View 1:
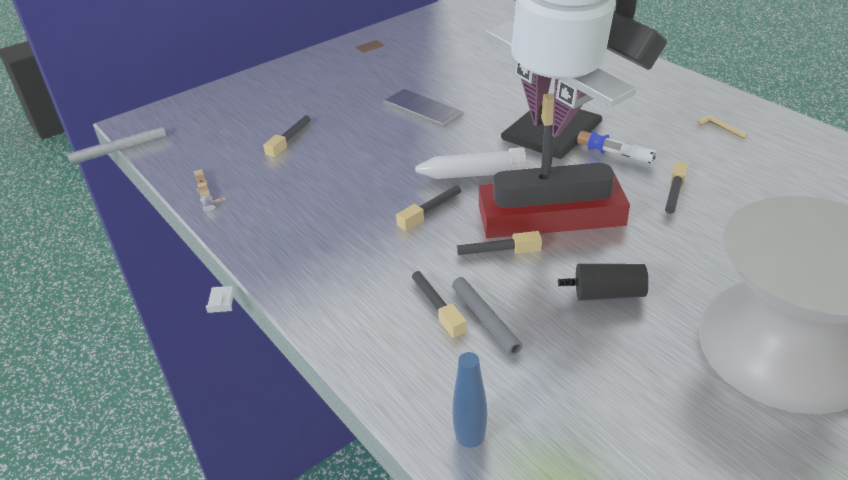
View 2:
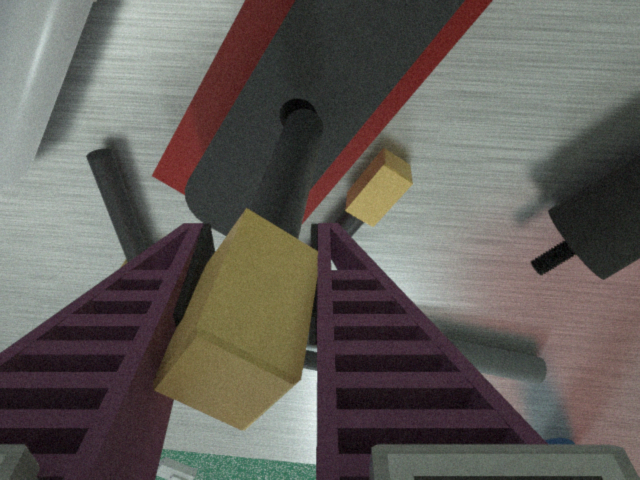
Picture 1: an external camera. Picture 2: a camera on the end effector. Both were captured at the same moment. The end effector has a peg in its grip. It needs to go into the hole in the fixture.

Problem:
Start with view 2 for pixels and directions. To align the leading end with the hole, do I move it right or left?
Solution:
Left

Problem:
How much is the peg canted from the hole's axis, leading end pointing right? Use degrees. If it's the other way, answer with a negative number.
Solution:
0.9

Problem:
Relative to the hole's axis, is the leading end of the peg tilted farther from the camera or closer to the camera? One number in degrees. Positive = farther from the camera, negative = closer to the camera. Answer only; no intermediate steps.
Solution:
1.9
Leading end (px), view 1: (545, 172)
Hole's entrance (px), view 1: (543, 176)
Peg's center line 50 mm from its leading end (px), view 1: (550, 113)
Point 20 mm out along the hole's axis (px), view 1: (545, 154)
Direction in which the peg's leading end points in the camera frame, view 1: [0.03, 0.79, 0.61]
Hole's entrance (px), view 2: (298, 116)
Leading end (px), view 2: (304, 127)
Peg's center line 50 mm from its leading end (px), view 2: (251, 292)
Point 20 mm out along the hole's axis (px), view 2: (284, 161)
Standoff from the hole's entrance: 5.0 mm
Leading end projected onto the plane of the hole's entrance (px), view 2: (307, 117)
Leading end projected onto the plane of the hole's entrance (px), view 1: (545, 177)

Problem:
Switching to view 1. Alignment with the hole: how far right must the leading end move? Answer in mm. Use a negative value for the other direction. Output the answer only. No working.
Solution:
-1.3

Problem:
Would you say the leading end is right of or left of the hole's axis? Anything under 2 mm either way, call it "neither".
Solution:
neither
